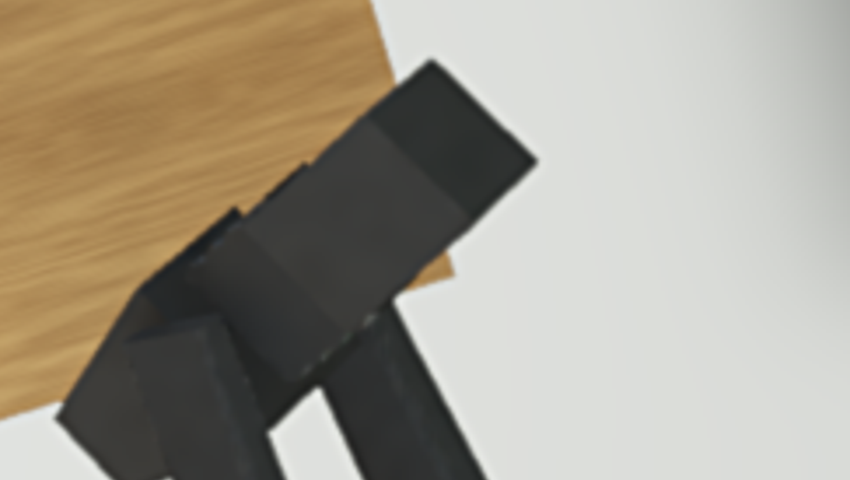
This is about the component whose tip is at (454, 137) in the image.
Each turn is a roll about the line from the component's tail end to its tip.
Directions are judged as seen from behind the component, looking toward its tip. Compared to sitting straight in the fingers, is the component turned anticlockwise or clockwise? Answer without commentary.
clockwise
